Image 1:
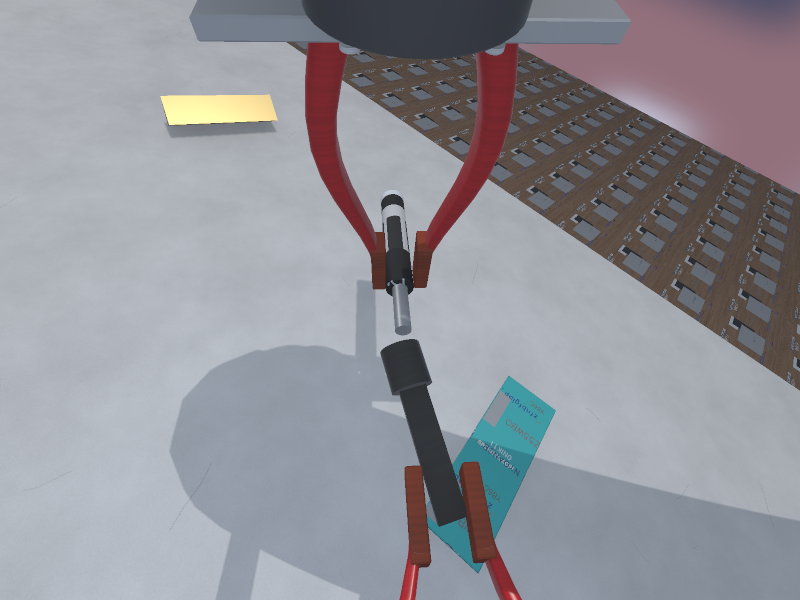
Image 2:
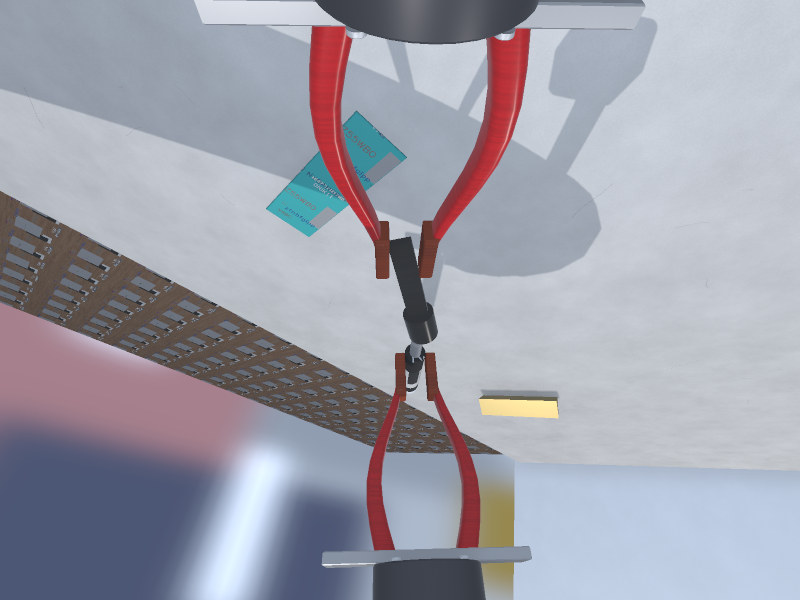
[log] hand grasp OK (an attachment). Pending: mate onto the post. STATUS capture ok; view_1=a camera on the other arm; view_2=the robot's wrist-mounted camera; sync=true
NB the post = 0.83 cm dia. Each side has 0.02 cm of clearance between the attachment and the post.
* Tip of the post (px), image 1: (403, 330)
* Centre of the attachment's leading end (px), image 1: (399, 347)
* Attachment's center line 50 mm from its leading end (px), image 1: (432, 455)
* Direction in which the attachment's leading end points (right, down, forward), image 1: [-0.29, -0.88, 0.38]
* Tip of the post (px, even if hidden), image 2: (418, 337)
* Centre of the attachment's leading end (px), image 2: (423, 333)
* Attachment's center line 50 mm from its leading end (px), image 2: (408, 276)
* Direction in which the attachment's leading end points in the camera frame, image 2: [0.21, 0.70, 0.69]
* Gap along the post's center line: 11 mm
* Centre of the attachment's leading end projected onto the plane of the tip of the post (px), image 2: (422, 339)
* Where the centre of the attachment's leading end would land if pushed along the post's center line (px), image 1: (398, 328)
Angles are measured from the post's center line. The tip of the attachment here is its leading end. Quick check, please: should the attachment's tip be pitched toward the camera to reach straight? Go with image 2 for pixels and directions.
No
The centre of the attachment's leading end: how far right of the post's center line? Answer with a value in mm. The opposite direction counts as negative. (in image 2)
3
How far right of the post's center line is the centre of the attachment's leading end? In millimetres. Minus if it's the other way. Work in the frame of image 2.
3
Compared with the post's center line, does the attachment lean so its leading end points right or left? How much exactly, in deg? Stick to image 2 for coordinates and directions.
Right, 16.8°
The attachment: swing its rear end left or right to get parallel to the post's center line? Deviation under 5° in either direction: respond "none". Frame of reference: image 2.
Right
